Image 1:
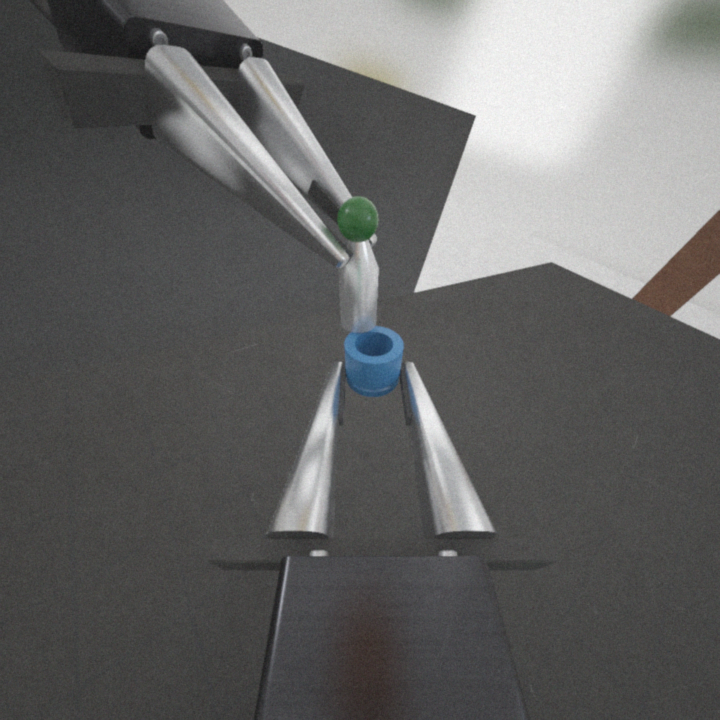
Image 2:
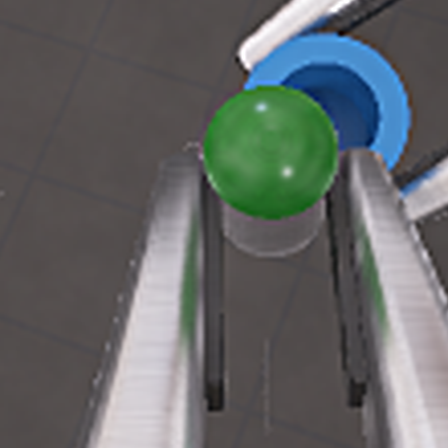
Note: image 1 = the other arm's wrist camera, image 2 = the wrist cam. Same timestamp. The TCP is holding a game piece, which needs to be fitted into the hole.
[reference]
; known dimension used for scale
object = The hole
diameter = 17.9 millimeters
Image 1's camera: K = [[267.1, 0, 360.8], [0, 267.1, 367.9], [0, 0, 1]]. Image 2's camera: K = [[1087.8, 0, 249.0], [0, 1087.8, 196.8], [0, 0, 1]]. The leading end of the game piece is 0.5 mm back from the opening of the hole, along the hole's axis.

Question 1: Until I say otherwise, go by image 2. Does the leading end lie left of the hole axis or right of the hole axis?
Left
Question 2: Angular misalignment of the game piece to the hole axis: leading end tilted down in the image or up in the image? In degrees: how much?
Up, 1°
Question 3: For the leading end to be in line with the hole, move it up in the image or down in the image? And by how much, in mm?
Up, 14.2 mm
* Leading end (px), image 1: (358, 323)
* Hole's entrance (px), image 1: (373, 343)
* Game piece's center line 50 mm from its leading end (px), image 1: (357, 209)
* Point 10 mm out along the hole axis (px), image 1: (374, 325)
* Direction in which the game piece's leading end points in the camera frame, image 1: [0.00, 0.74, 0.67]
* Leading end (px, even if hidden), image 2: (270, 202)
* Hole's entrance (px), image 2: (324, 116)
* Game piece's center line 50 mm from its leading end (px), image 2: (271, 147)
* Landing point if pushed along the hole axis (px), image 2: (270, 203)
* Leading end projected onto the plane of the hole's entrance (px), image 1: (358, 324)
